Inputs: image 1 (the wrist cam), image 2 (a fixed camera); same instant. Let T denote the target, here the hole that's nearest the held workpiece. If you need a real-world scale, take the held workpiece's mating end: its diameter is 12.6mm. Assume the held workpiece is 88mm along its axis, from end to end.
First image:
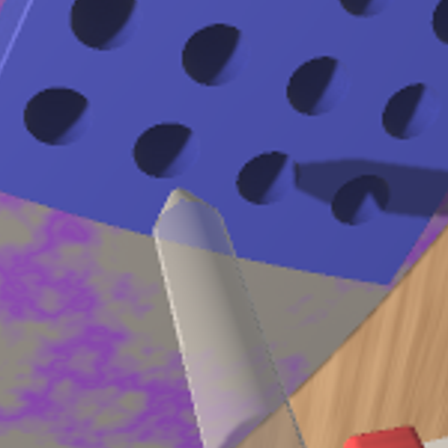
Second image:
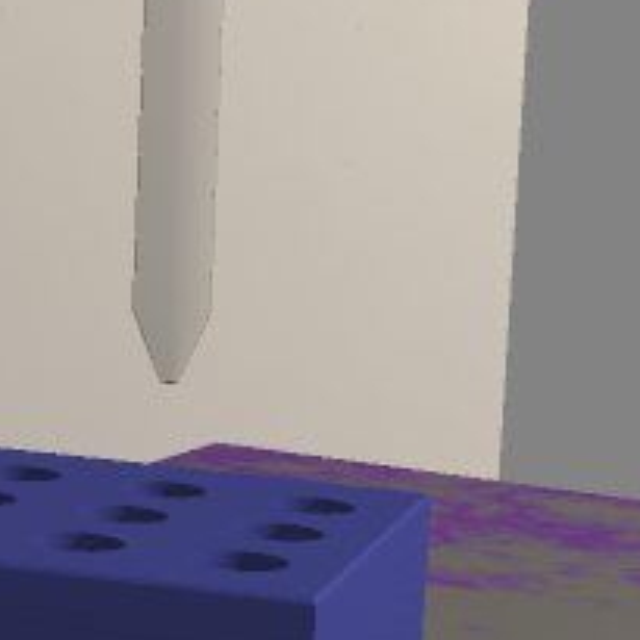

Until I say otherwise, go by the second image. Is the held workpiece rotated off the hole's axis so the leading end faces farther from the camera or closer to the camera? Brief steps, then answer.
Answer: If it were straight, the held workpiece would be seen about 82° from end-on
It's seen about 84° from end-on
Its tail end leans 84 - 82 = 2° farther from the camera, so its leading end points closer to the camera
Answer: closer

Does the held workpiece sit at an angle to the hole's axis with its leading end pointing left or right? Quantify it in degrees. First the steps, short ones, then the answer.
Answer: Leading end at (169, 382)
50 mm back along its center line: (181, 68)
If it were straight, that would be at (187, 69)
The difference has a component of 6.2 px left
At about 6.3 px/mm, that's 6.2 / 6.3 = 1.0 mm
Its tail end leans asin(1.0 / 50) = 1° that way, so its leading end points right
Answer: right, 1 degree

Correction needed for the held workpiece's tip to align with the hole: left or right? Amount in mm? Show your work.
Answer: Leading end at (169, 382), hole at (162, 489)
Gap along the axis ≈ 17.2 mm
Pushed straight in, it lands at (162, 489)
Its miss has a component of 0.1 px right
Scale that way ≈ 6.28 px/mm
Offset = 0.1 / 6.28 = 0.0 mm
Answer: 0.0 mm
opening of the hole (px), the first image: (167, 151)
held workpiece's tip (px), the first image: (178, 194)
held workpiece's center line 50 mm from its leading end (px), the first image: (232, 375)
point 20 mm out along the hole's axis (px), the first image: (181, 202)
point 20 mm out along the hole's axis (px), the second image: (169, 364)
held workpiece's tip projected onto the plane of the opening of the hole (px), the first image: (166, 151)
